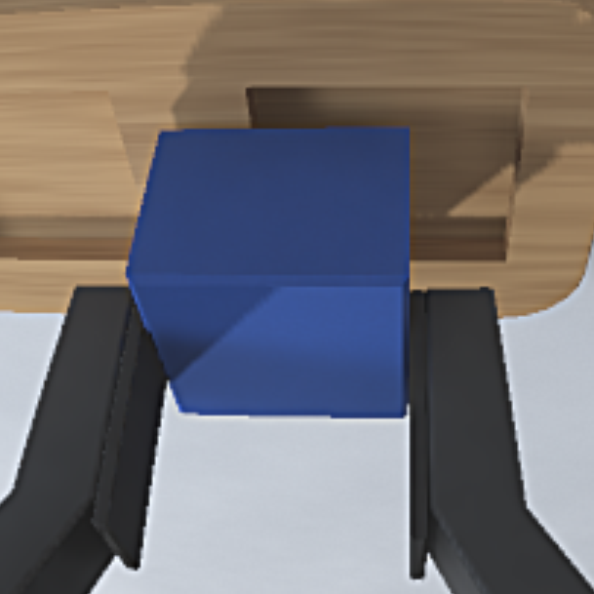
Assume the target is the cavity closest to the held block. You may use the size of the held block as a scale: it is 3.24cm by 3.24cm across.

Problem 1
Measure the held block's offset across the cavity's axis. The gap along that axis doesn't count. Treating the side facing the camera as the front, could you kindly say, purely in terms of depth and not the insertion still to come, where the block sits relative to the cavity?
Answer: Behind it
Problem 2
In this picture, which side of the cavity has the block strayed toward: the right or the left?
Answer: It has strayed toward the left.
